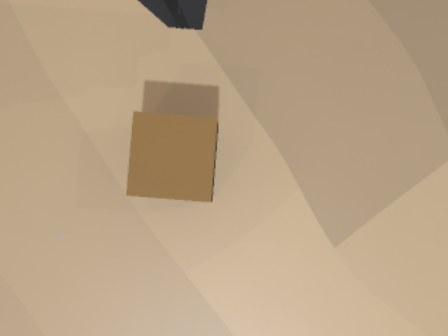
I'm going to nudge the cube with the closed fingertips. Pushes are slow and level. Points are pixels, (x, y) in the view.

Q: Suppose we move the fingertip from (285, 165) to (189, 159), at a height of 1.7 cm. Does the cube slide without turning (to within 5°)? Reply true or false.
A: true

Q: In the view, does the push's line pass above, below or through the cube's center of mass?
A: Through it
